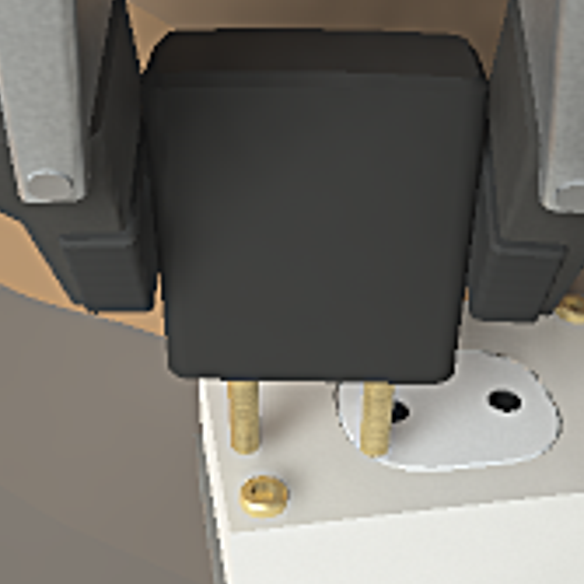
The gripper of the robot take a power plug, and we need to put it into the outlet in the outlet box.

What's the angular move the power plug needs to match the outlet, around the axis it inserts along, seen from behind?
11 degrees counterclockwise

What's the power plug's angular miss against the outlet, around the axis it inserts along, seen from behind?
11 degrees clockwise

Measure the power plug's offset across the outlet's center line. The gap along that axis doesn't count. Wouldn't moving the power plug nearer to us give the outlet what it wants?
No

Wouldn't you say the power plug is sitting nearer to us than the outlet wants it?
Yes

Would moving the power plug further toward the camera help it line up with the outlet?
No

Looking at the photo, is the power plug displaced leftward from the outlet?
Yes

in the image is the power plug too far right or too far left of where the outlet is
too far left
